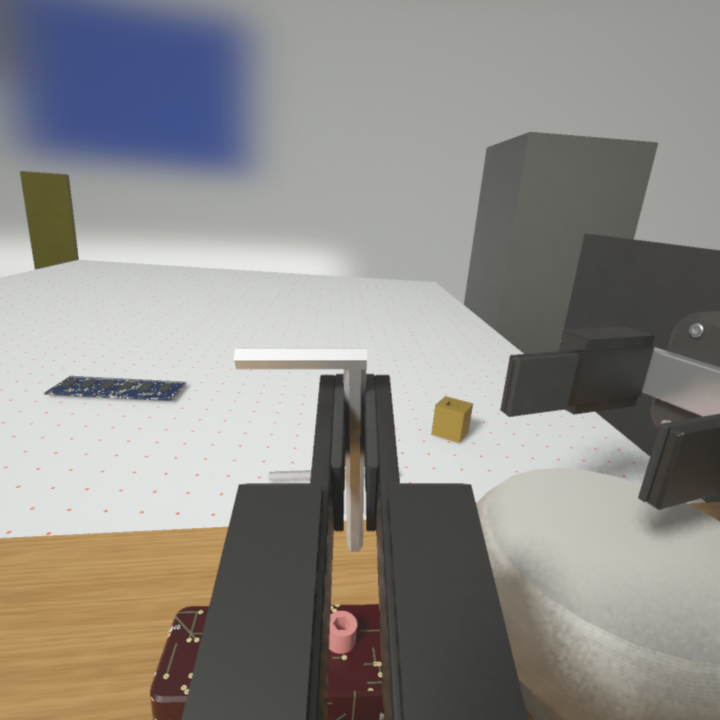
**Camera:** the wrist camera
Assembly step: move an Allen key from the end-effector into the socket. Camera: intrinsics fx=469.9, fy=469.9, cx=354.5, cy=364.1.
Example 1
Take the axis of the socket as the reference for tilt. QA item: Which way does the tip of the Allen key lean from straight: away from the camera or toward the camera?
The tip leans 19° away from the camera.

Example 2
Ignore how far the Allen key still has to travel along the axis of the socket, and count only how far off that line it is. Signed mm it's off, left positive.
-2.1 mm

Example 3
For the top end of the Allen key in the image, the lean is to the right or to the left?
left

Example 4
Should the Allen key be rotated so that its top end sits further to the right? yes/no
yes

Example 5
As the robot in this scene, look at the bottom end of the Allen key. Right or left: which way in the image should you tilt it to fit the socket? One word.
left

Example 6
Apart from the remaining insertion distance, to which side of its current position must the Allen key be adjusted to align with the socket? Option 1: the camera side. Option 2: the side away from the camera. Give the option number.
1

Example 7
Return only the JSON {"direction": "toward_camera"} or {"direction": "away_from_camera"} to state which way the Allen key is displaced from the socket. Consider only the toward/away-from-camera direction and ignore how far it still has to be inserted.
{"direction": "away_from_camera"}
